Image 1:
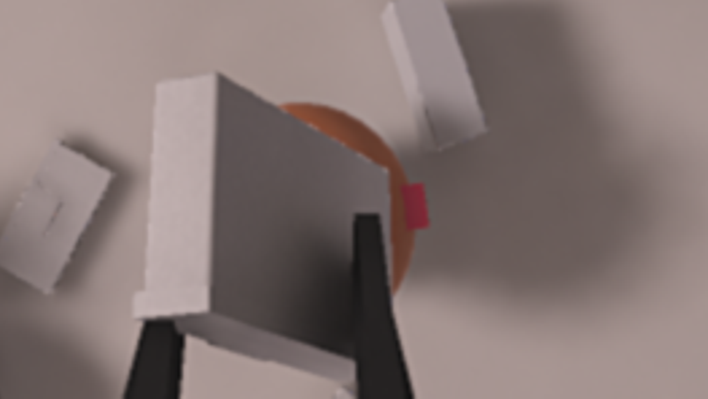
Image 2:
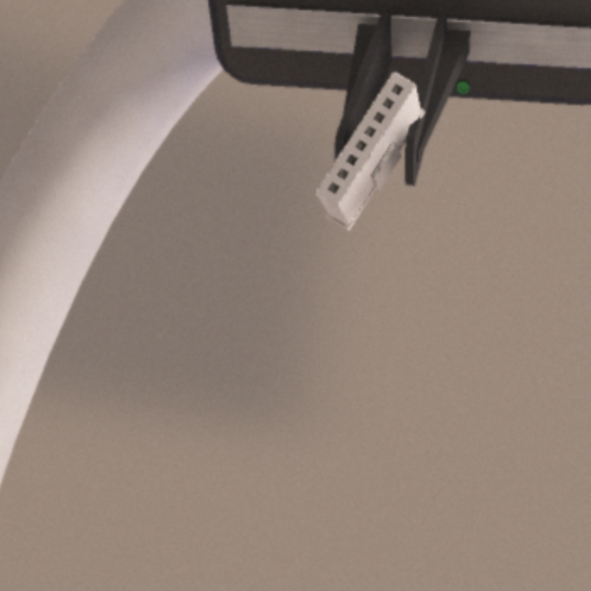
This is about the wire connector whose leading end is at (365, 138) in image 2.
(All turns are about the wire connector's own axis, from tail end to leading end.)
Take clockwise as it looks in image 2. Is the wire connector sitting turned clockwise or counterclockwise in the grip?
clockwise

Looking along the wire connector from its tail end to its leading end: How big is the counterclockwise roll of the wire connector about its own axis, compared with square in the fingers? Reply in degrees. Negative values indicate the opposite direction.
28.4

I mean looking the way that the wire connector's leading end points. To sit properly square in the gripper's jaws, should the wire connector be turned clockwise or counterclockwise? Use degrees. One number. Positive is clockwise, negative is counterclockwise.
28.4

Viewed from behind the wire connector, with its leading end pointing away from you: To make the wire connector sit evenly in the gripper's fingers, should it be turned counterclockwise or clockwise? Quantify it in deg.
clockwise, 28.4°
